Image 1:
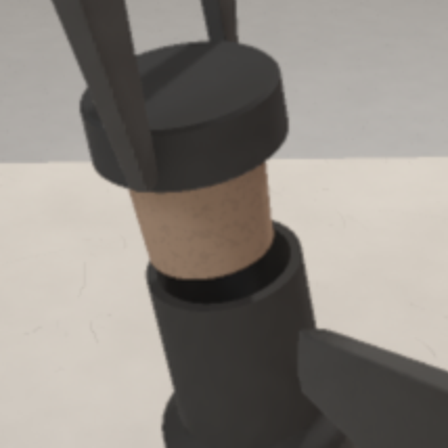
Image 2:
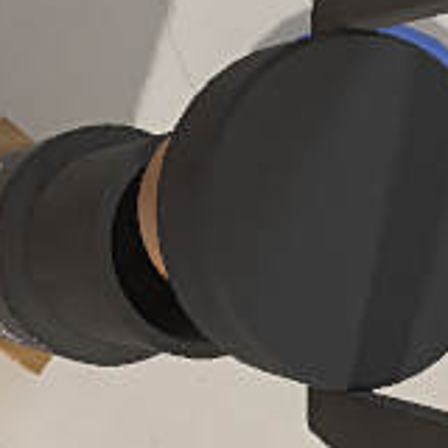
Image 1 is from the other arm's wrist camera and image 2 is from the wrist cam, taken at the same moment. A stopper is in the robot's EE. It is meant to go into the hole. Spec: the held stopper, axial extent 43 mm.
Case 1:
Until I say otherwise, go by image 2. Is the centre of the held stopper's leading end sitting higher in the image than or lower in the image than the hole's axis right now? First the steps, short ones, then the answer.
Leading end at [227, 208], hole at [205, 243]
Gap along the axis ≈ 9.7 mm
Pushed straight in, it lands at [203, 210]
Its miss has a component of 32.2 px up in the image
Scale that way ≈ 5.89 px/mm
Offset = 32.2 / 5.89 = 5.5 mm
Answer: higher
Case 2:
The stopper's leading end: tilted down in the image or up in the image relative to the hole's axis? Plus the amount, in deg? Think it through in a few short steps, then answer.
Leading end at [227, 208]
30 mm back along its center line: [318, 209]
If it were straight, that would be at [318, 200]
The difference has a component of 9.3 px down in the image
At about 7.25 px/mm, that's 9.3 / 7.25 = 1.3 mm
Its rear end leans asin(1.3 / 30) = 2° that way, so its leading end points up in the image
Answer: up, 2°
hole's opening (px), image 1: [223, 261]
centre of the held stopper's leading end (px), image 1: [210, 242]
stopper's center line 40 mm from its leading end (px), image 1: [181, 96]
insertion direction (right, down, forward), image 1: [0.17, 0.88, 0.45]
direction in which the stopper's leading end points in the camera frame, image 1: [0.16, 0.90, 0.41]
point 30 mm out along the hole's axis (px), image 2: [287, 241]
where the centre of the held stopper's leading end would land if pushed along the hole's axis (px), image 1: [217, 274]
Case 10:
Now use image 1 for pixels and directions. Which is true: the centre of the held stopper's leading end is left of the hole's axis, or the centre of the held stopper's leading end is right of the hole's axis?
left
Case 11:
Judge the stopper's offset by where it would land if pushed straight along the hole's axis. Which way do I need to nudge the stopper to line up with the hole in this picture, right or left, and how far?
Right, 2.1 mm
